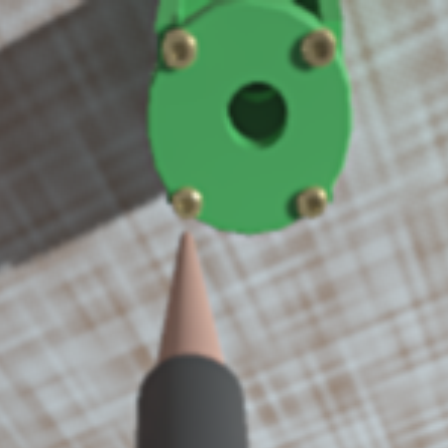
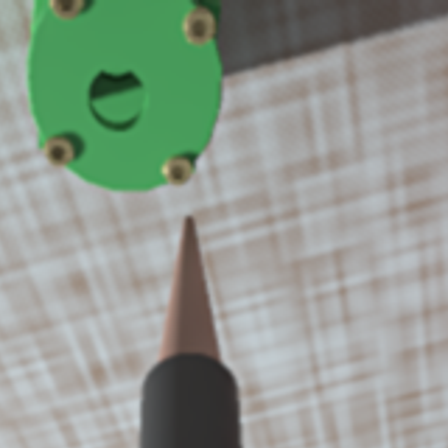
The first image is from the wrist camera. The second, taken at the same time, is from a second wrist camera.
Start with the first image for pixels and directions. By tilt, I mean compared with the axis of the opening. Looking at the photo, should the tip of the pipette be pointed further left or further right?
It should be pointed further right.

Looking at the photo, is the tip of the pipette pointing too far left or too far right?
It's pointing too far left.

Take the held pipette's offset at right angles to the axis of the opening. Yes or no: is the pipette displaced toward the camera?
No

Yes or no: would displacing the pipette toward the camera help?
Yes

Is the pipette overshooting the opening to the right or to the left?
left
